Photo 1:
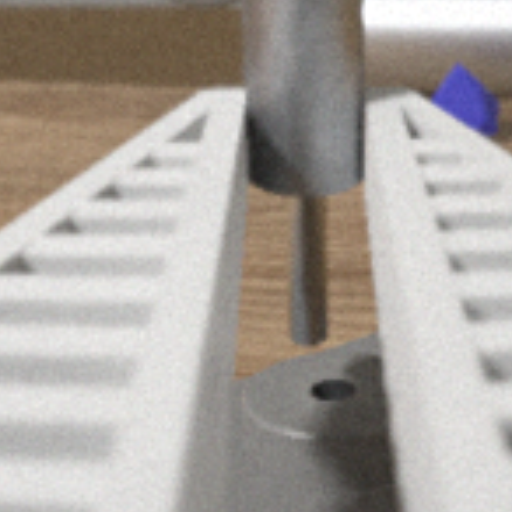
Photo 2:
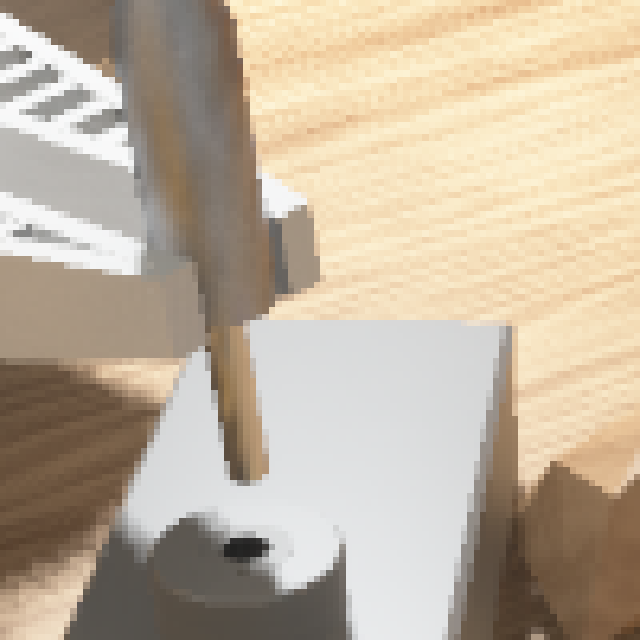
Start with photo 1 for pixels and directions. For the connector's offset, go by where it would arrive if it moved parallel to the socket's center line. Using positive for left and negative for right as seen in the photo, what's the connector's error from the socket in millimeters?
+2.2 mm
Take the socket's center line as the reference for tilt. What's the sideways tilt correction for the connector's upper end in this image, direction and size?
Left, 2.0°
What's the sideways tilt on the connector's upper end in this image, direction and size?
Right, 2.0°
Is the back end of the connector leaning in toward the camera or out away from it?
toward
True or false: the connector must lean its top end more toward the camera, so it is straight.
False
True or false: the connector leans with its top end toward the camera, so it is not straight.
True
